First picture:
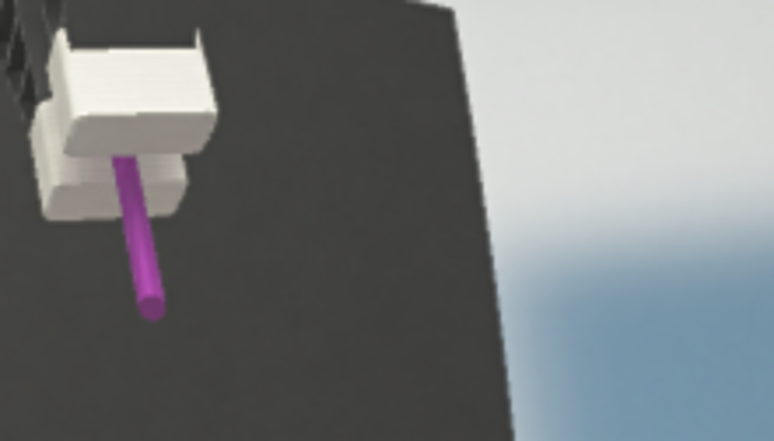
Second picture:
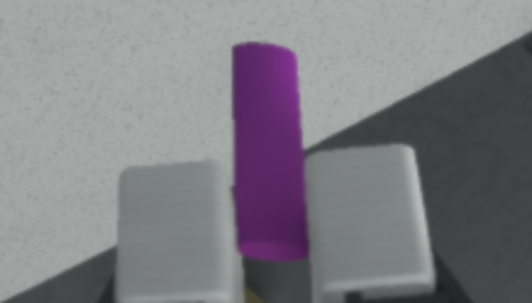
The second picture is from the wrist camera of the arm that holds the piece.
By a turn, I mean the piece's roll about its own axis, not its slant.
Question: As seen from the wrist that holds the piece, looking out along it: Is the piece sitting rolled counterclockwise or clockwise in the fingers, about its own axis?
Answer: Clockwise
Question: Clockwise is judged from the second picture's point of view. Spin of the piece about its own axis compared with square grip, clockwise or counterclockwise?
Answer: Clockwise
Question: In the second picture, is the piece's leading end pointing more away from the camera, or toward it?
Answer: Away
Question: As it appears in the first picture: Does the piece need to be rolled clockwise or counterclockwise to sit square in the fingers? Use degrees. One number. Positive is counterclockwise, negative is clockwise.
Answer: -18
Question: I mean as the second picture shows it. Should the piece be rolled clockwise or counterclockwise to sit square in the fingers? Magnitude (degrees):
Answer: Counterclockwise, 18°
